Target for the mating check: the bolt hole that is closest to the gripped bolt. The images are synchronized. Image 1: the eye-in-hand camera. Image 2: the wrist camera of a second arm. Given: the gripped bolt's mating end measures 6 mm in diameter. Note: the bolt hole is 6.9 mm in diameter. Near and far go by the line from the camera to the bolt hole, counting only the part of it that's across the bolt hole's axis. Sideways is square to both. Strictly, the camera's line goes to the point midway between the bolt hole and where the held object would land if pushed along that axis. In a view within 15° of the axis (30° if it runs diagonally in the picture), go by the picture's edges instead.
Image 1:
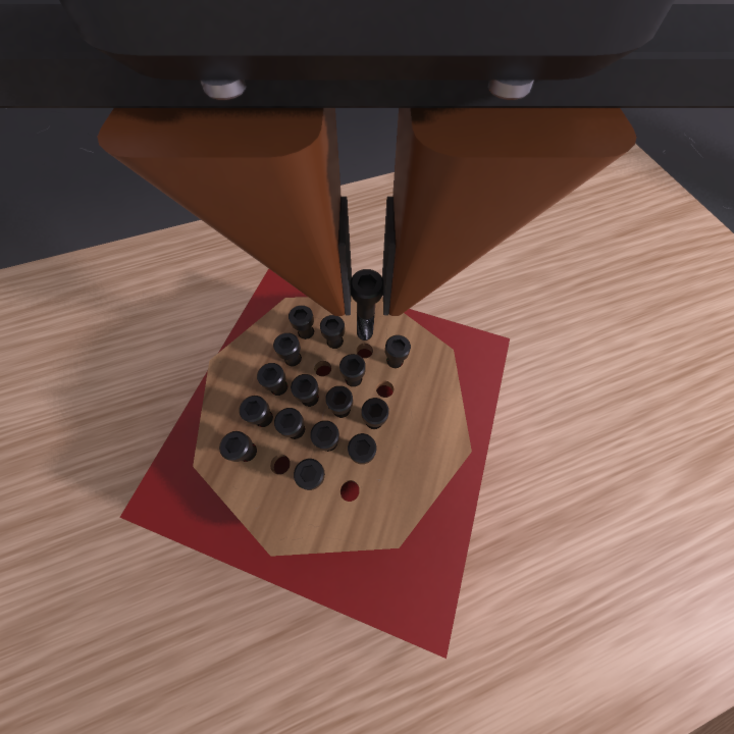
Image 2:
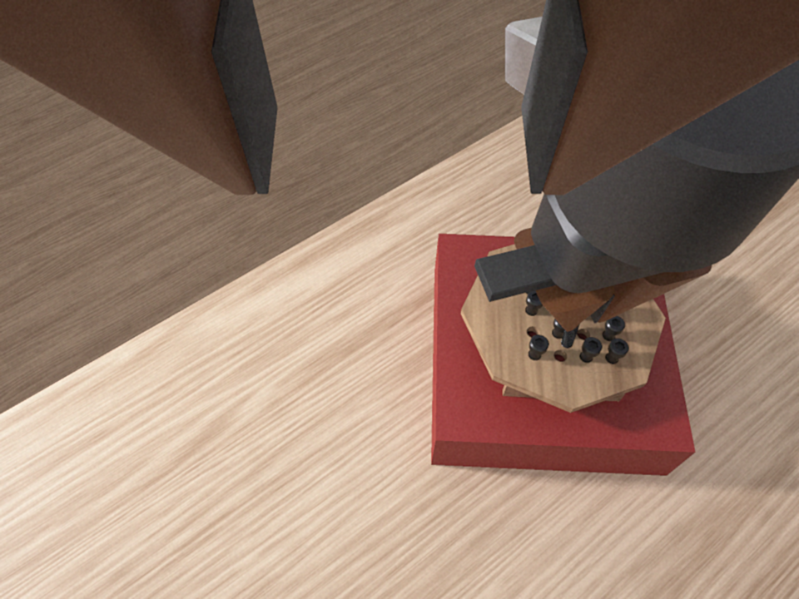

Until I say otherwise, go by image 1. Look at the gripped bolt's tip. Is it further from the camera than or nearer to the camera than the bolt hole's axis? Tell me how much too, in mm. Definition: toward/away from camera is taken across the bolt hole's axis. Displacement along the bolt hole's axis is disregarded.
0.3 mm further

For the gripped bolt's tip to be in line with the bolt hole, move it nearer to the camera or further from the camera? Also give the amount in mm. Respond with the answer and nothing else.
0.3 mm nearer

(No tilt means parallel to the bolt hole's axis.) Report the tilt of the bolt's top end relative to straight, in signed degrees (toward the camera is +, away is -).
+6°

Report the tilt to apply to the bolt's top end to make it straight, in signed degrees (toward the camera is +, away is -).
-6°

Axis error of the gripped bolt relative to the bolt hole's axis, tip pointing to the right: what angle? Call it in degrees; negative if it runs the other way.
-1

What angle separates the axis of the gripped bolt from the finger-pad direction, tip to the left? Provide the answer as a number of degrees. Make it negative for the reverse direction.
1
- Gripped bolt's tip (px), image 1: (364, 333)
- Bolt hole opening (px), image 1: (364, 350)
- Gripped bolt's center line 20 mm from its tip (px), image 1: (366, 307)
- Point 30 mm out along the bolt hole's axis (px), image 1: (364, 309)
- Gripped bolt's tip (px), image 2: (566, 343)
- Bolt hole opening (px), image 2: (560, 355)
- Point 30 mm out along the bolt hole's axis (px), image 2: (574, 326)
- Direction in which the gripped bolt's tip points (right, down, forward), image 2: [0.03, 0.60, 0.80]
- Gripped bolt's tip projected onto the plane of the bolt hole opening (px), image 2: (560, 356)
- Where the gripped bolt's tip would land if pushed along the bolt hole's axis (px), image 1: (364, 350)
